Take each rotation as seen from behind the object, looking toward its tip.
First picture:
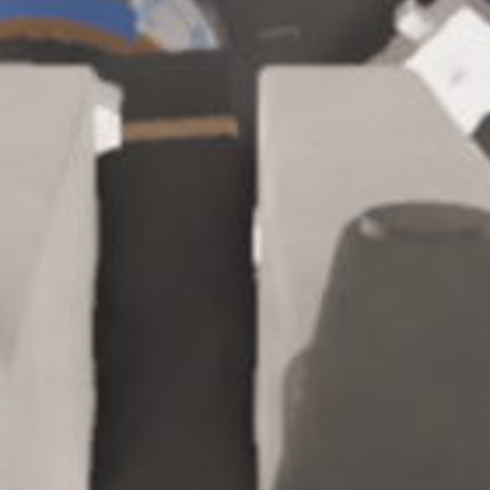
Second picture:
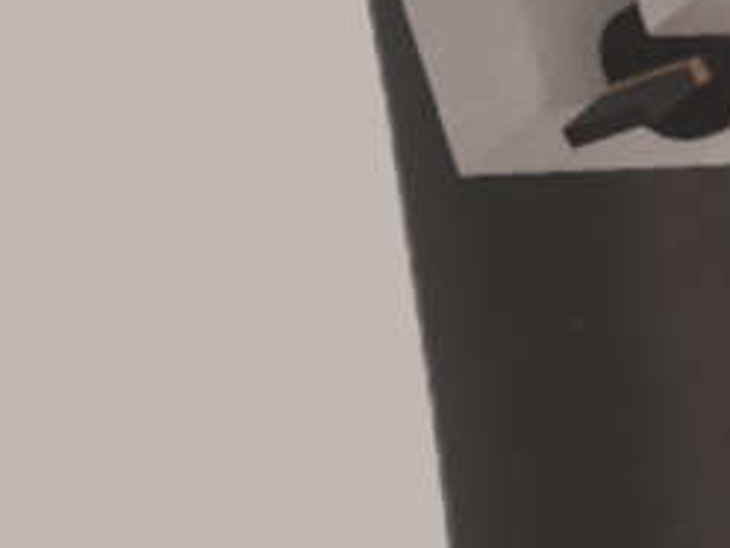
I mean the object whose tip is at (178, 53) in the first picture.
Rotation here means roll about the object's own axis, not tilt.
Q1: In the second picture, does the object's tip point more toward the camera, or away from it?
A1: toward
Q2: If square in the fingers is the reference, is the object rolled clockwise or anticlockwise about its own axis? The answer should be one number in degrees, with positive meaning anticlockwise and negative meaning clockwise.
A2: +12.4
